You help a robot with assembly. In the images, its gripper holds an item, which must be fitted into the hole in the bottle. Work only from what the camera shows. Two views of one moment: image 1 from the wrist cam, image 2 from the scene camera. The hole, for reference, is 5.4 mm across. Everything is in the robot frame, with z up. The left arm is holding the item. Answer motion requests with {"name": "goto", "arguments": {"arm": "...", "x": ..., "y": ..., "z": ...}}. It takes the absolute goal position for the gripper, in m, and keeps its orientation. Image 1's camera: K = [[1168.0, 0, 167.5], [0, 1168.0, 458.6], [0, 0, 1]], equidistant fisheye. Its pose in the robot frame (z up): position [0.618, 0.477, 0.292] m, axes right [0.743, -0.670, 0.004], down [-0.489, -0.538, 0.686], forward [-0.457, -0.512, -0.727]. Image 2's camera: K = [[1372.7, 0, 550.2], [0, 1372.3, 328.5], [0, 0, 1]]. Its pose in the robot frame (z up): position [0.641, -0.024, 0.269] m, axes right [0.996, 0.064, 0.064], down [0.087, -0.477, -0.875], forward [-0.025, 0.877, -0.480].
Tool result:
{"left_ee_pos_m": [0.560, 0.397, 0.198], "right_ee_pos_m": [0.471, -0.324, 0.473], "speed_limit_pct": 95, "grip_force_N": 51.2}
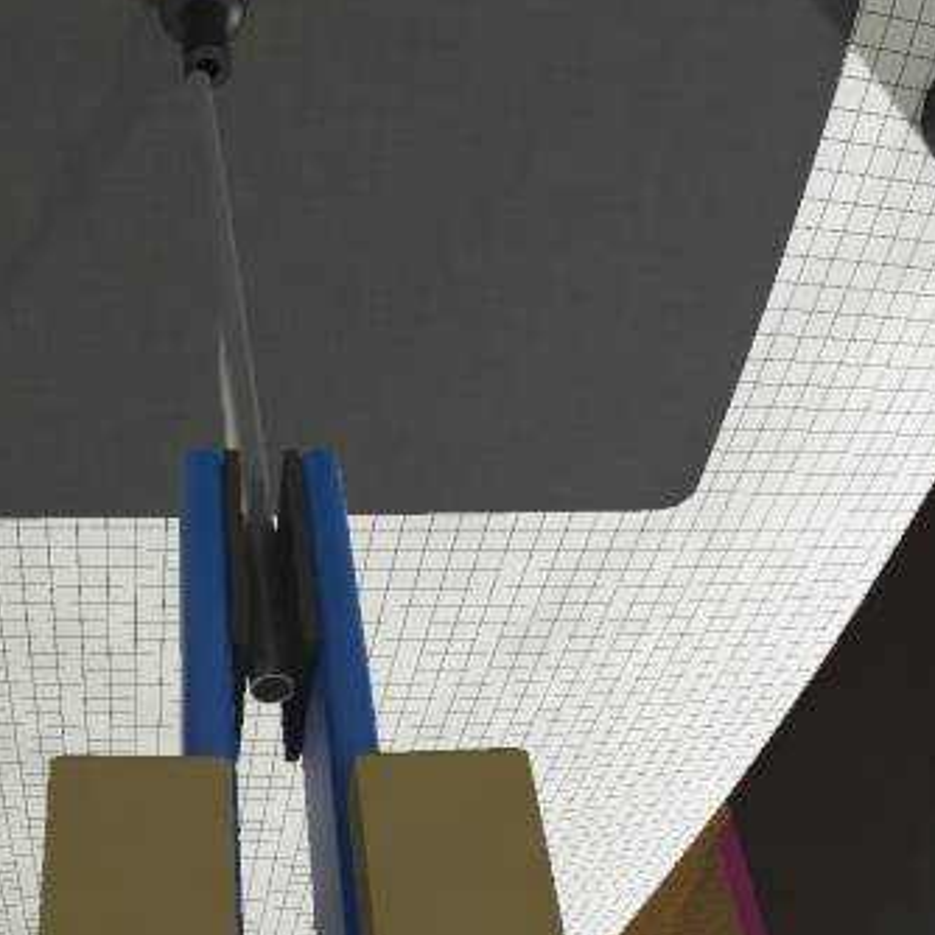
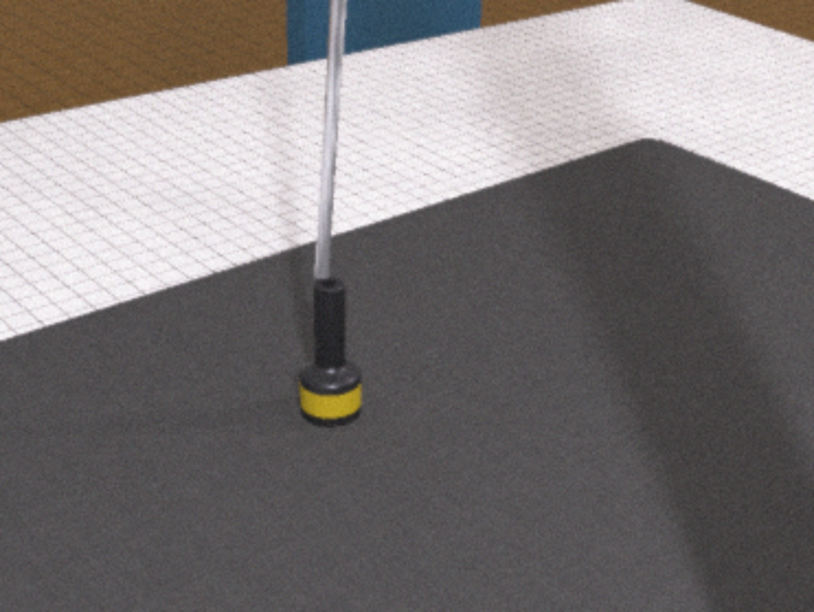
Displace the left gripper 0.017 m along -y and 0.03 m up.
{"name": "goto", "arguments": {"arm": "left", "x": 0.560, "y": 0.380, "z": 0.228}}
